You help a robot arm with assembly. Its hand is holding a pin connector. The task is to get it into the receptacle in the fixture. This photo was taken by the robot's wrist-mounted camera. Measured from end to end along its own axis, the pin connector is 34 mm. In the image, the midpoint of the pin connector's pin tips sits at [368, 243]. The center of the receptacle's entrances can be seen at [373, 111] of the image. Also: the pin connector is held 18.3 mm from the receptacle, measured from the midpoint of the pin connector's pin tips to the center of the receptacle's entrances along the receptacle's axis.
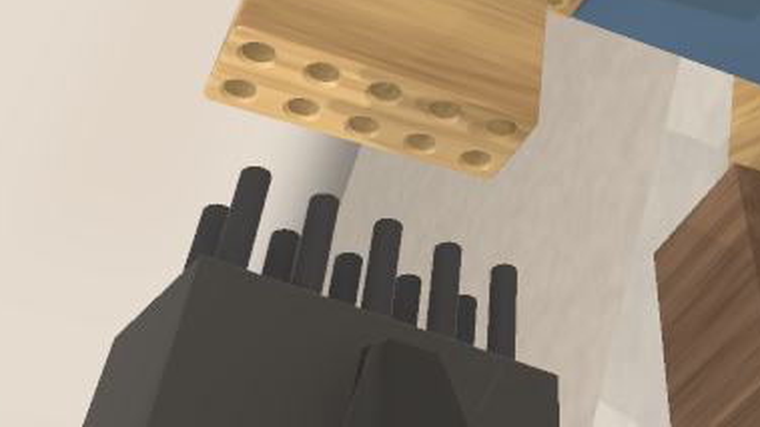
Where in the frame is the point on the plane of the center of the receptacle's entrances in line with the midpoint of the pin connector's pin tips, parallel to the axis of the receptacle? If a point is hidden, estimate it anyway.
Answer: [397, 107]
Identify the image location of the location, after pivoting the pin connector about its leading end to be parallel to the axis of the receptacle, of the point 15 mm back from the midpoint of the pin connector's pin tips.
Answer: [338, 384]
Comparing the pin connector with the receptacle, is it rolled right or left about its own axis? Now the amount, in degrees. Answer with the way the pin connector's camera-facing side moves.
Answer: right, 12°
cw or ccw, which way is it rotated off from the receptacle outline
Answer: cw
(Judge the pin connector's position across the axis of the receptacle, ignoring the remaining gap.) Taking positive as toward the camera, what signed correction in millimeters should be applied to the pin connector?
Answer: -1.5 mm
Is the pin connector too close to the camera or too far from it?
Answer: Too close
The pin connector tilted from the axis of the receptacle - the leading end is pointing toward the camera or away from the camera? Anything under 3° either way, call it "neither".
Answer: away
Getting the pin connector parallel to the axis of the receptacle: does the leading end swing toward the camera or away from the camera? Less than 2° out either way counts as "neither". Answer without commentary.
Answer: toward
